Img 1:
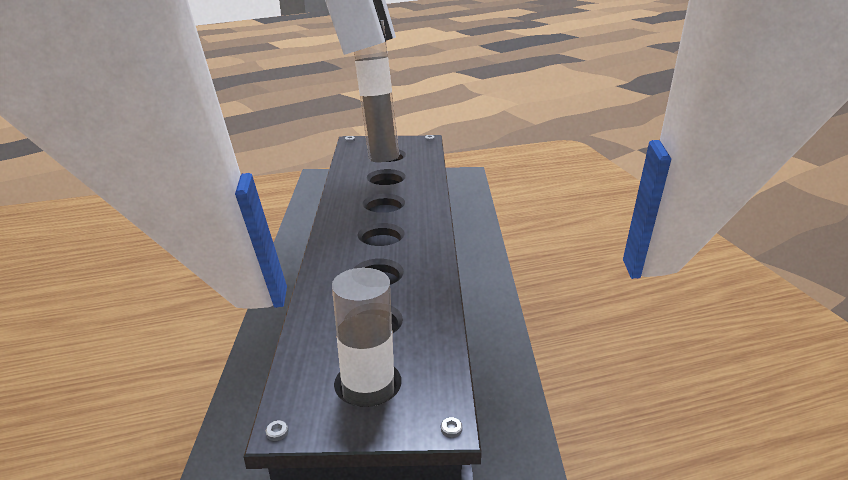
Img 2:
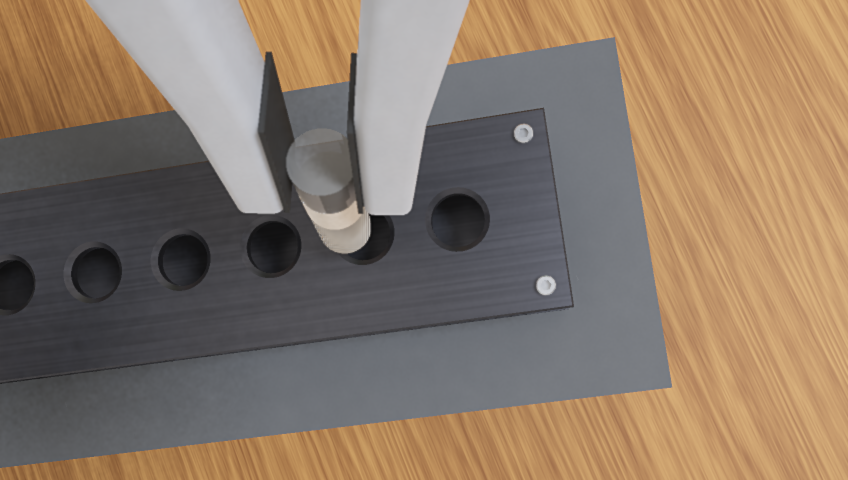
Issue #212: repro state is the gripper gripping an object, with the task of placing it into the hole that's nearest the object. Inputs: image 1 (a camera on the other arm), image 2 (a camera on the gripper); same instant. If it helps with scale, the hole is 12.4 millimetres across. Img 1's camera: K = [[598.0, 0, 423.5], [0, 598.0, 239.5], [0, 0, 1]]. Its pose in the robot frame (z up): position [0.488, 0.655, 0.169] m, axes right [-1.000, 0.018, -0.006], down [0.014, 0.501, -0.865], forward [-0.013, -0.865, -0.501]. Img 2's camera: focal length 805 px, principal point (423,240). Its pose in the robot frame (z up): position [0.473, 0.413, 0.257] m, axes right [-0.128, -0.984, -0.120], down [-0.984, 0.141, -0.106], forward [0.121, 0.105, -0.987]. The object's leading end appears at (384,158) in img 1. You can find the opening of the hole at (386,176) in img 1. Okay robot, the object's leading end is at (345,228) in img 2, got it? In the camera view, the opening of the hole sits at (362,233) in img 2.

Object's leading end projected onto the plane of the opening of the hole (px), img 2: (353,233)
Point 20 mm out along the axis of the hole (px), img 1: (384,126)
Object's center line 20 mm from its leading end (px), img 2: (337,205)
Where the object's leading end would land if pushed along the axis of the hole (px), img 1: (385,179)
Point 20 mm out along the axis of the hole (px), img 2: (343,221)
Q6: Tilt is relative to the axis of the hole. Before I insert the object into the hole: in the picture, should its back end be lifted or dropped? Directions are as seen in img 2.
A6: Dropped
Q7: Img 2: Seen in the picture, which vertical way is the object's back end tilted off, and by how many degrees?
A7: Up, 6°
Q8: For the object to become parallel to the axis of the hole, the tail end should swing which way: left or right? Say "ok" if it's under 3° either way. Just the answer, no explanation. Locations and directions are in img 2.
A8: Left
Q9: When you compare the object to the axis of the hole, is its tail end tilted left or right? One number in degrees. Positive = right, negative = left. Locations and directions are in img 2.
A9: +8
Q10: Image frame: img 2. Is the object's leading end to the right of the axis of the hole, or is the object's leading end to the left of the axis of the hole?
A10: Left
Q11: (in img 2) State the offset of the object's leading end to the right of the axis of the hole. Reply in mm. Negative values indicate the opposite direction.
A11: -2.3
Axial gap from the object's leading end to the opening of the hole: 8.4 mm
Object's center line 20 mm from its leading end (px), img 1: (377,104)
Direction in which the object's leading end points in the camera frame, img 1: [0.10, 0.92, 0.37]
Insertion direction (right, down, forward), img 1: [0.01, 0.87, 0.50]
